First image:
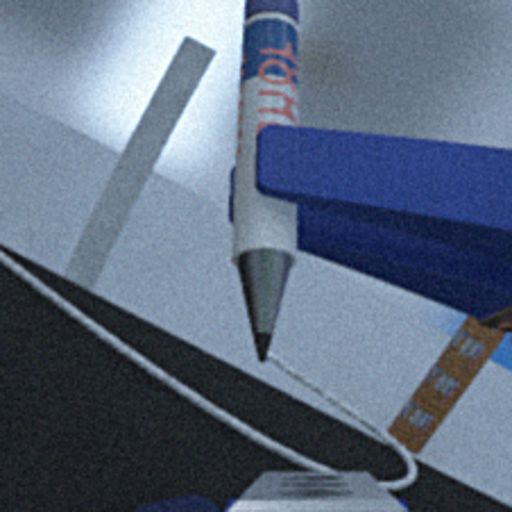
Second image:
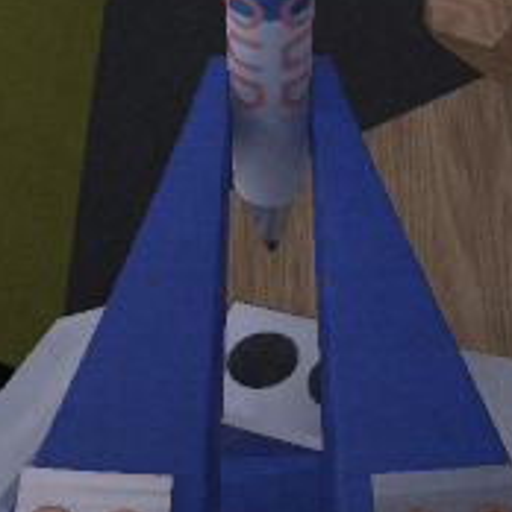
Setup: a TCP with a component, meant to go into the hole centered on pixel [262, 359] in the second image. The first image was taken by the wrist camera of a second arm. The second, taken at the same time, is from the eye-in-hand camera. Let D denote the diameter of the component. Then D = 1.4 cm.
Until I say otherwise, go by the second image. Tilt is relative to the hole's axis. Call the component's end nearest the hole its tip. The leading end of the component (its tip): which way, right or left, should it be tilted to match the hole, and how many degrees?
Right, 9°
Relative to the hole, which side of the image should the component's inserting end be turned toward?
Right
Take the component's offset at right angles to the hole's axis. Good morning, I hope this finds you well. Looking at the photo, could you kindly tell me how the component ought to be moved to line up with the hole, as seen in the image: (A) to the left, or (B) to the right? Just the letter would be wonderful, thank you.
A
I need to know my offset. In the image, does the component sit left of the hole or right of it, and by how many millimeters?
Right of it, 8.5 mm
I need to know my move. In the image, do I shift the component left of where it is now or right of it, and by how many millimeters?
Left of it, 8.5 mm
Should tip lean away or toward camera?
toward
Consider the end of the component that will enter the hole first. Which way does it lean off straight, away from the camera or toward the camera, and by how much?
Away from the camera, 7°
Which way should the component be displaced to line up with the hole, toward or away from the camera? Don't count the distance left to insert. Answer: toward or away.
toward
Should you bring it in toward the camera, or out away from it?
In toward the camera
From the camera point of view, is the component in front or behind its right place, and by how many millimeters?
Behind, 6.4 mm
